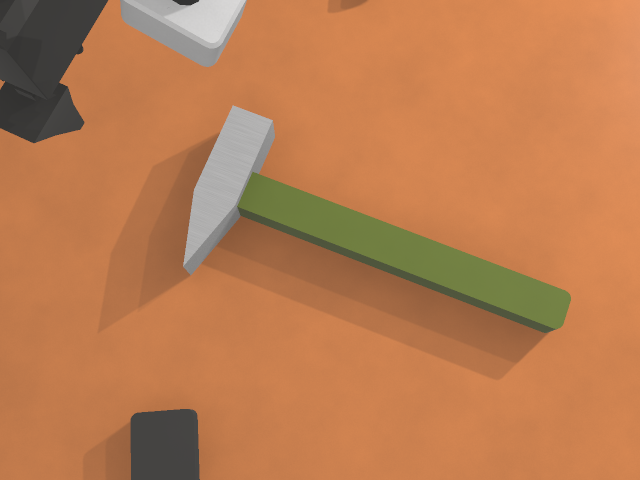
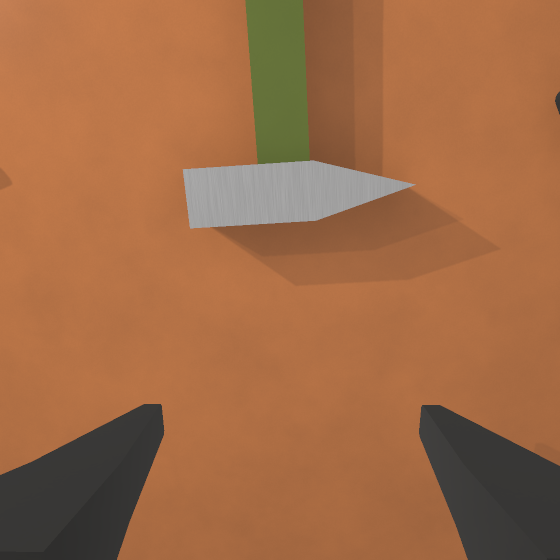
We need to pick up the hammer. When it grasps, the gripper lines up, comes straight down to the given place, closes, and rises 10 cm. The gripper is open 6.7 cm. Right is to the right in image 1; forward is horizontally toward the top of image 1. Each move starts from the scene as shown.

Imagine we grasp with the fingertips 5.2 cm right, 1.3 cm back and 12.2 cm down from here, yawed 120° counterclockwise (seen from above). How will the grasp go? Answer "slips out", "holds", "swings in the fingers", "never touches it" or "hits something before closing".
never touches it

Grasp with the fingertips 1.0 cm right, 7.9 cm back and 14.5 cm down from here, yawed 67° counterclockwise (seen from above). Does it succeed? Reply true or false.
false

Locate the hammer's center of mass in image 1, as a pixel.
(247, 187)
